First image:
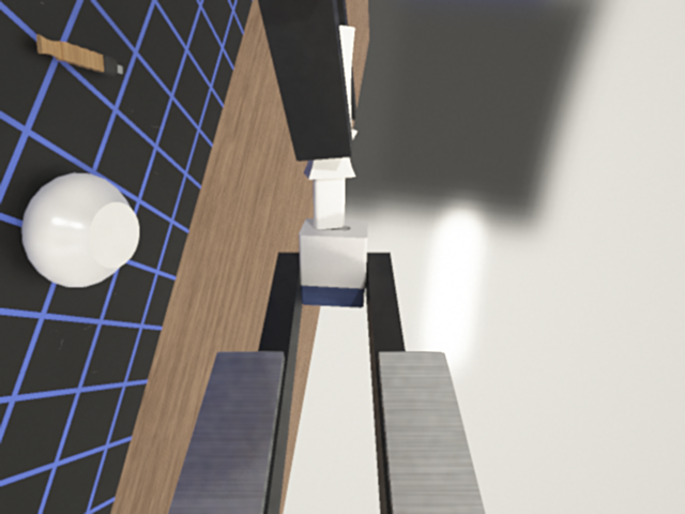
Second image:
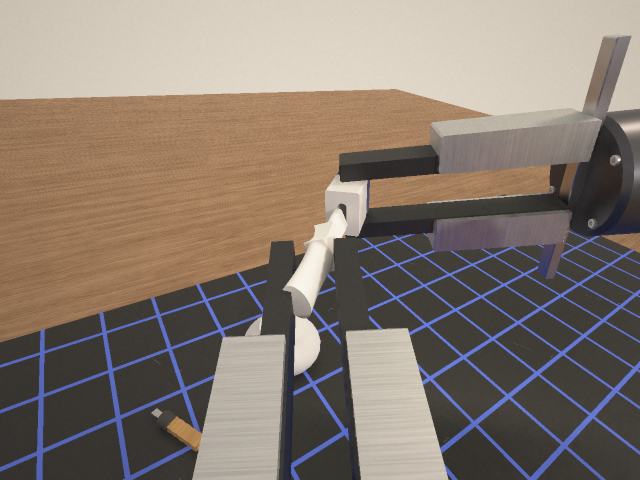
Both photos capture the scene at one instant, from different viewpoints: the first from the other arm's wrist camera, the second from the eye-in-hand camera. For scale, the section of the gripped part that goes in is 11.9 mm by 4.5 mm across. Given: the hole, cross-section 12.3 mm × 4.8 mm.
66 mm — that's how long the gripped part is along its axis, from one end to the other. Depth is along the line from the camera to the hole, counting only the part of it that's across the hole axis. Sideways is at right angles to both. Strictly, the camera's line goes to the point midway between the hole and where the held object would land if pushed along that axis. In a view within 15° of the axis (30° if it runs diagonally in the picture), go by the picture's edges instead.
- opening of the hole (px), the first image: (334, 227)
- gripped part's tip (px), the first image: (328, 226)
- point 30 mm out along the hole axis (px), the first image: (335, 148)
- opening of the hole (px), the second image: (342, 214)
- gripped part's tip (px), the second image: (340, 218)
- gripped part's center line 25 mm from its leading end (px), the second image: (327, 243)
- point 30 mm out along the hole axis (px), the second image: (326, 245)
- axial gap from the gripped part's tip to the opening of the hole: 0.2 mm
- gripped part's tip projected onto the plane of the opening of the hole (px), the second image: (341, 217)
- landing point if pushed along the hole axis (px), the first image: (328, 226)
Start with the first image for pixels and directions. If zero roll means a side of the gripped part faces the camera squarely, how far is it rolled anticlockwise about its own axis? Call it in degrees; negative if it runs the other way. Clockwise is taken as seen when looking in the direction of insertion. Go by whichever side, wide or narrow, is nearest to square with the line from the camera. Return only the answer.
15
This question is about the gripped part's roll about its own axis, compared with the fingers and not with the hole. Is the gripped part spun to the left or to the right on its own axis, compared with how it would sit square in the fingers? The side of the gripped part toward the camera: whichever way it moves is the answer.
right
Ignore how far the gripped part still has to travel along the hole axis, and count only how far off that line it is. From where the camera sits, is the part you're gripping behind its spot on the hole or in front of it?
Behind
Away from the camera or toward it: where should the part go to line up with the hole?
Toward it
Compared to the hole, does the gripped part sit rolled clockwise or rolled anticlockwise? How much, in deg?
21° anticlockwise
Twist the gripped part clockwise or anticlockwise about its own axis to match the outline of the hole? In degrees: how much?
21° clockwise
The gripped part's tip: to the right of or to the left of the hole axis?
left
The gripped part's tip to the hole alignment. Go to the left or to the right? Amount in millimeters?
2.3 mm right
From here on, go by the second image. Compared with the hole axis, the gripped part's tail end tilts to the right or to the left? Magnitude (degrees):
0°
